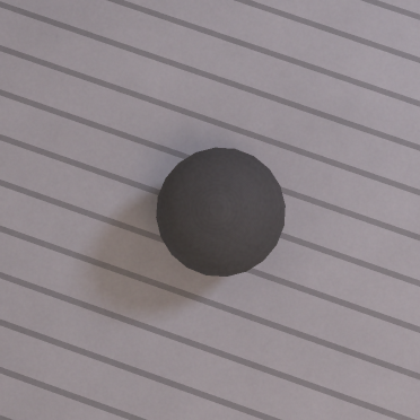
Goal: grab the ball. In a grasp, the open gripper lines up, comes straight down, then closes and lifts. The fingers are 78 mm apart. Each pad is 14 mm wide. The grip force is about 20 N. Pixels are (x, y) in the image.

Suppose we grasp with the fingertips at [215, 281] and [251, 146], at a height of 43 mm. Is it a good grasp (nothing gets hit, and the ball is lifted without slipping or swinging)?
Yes.
